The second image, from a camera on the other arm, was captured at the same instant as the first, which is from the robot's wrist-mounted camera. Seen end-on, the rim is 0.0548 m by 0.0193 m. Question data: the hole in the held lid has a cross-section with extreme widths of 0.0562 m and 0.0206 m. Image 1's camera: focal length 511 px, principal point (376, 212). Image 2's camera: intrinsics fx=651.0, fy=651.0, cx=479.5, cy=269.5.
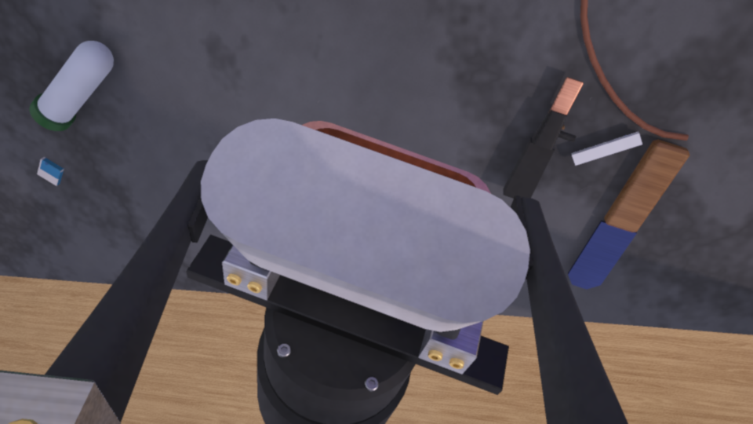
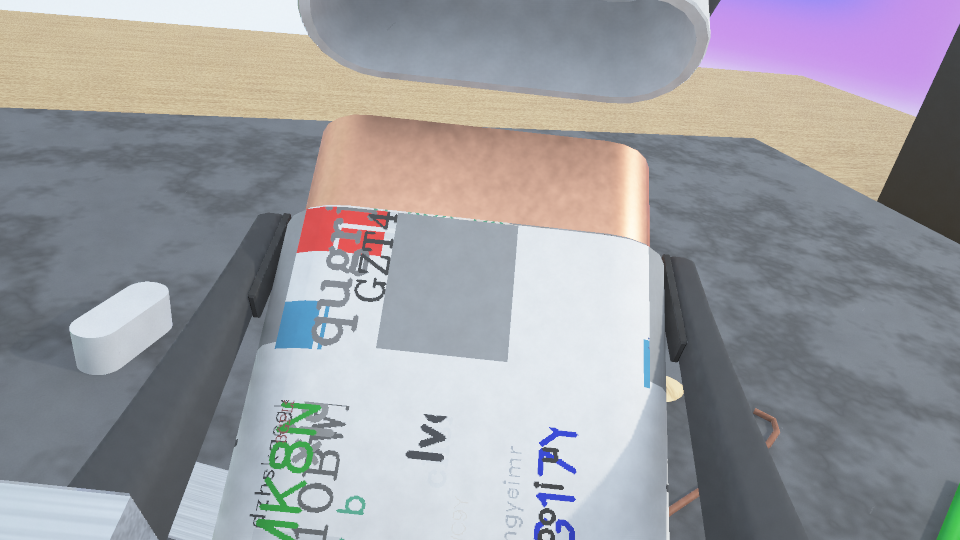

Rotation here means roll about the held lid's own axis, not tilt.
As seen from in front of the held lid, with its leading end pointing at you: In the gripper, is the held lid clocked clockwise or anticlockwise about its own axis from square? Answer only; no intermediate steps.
Anticlockwise

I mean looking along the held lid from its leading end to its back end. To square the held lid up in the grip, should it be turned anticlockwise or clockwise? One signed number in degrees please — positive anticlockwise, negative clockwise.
-14.0

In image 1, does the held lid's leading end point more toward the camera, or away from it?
Away
